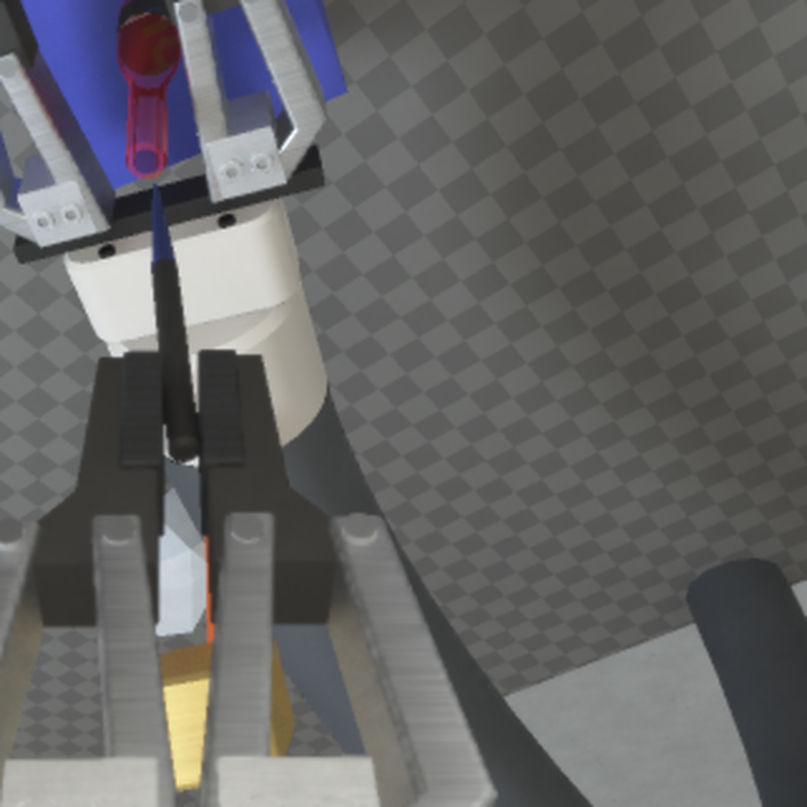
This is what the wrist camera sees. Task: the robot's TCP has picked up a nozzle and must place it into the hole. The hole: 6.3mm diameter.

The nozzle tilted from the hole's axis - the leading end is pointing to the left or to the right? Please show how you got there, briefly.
Leading end at x=155, y=185
50 mm back along its center line: x=168, y=304
If it were straight, that would be at x=154, y=321
The difference has a component of 14.1 px to the right
At about 5.24 px/mm, that's 14.1 / 5.24 = 2.7 mm
Its back end leans asin(2.7 / 50) = 3° that way, so its leading end points to the left
=> Left
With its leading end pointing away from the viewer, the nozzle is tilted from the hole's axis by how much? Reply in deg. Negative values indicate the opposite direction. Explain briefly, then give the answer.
If it were straight, the nozzle would be seen about 31° from end-on
It's seen about 26° from end-on
Its back end leans 31 - 26 = 5° toward the viewer, so its leading end points away from the viewer
=> 5
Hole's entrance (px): x=146, y=161
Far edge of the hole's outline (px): x=146, y=173
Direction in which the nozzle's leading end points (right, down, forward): [-0.04, -0.63, 0.77]
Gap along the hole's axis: 10.4 mm
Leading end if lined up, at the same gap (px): x=145, y=184
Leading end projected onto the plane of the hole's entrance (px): x=155, y=162
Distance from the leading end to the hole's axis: 2.2 mm
